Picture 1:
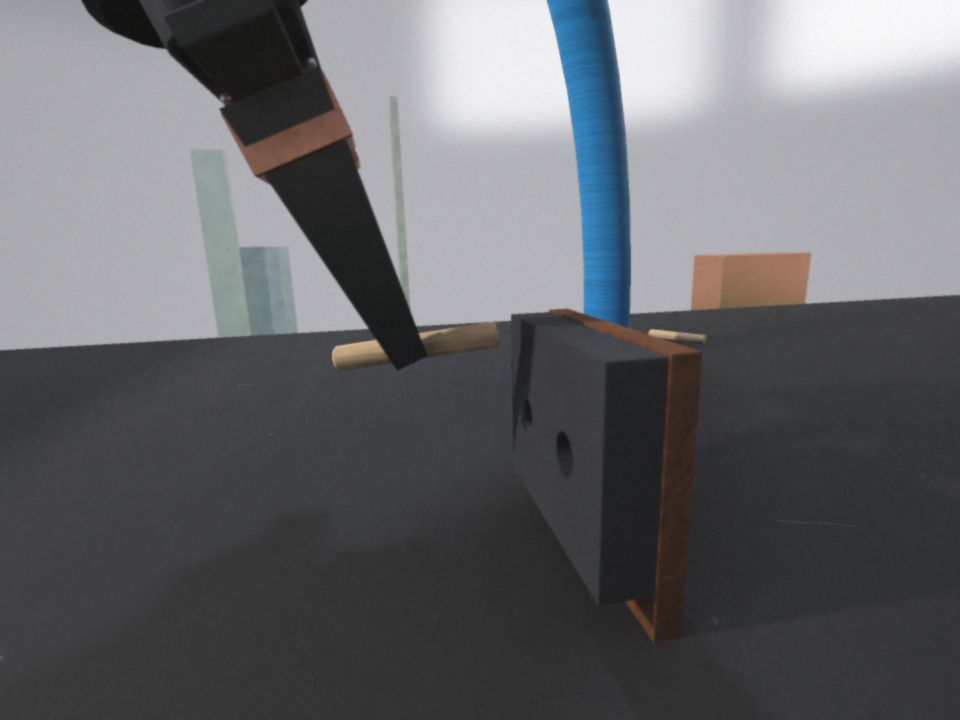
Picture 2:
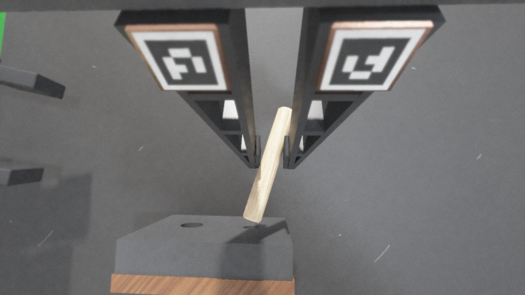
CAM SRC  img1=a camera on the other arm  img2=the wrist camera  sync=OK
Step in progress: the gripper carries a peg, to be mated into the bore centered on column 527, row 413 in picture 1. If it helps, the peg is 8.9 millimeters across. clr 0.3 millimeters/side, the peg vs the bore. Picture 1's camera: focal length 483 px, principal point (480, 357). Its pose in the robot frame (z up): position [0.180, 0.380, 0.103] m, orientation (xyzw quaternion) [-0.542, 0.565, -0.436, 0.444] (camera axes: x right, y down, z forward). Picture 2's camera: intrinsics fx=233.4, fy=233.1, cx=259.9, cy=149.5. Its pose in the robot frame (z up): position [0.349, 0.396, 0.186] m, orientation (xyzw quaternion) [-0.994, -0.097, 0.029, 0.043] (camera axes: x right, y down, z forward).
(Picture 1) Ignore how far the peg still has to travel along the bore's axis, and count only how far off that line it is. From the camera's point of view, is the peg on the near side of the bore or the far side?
The near side.
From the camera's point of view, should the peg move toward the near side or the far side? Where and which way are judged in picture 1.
Toward the far side.
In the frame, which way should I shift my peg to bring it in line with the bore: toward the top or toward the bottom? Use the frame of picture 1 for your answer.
bottom
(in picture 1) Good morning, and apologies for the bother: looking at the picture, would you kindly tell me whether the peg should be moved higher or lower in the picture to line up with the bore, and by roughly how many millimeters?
Lower, by 28.5 mm
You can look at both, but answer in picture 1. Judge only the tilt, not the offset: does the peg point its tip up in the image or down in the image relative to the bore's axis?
Up
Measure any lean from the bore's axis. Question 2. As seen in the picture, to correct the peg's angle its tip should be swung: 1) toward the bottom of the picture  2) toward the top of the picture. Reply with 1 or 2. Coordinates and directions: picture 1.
1
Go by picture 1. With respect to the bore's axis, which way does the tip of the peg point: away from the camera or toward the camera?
Toward
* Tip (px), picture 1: (497, 334)
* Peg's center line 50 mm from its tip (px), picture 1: (359, 355)
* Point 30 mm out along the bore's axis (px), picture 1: (444, 421)
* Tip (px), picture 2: (251, 220)
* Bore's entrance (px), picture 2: (251, 226)
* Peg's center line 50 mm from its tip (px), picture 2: (281, 125)
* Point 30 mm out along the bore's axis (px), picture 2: (252, 176)
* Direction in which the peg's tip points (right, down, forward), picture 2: [-0.31, 0.93, -0.21]
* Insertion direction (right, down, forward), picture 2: [-0.02, 1.00, -0.09]
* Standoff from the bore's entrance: 9.9 mm
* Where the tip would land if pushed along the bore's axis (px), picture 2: (250, 241)
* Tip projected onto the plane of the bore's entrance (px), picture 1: (525, 332)
